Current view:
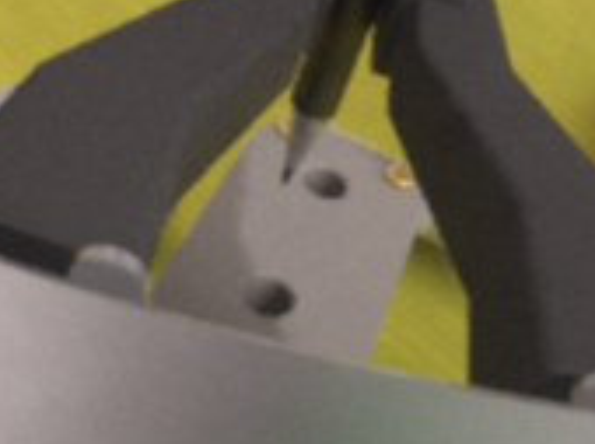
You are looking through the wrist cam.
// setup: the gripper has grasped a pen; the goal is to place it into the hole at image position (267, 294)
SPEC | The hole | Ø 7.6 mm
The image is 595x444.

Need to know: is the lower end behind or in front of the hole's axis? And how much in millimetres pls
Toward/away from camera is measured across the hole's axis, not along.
15.5 mm behind
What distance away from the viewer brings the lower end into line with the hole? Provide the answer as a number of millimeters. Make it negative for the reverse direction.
-15.5
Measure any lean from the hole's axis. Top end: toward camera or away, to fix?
away
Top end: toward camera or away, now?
toward
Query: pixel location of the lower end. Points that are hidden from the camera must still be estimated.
[283, 184]
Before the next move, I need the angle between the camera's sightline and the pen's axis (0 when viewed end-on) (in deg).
48
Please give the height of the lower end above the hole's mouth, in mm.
7.1
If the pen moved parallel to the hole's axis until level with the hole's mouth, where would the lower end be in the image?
[271, 217]
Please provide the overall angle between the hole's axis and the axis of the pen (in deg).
2
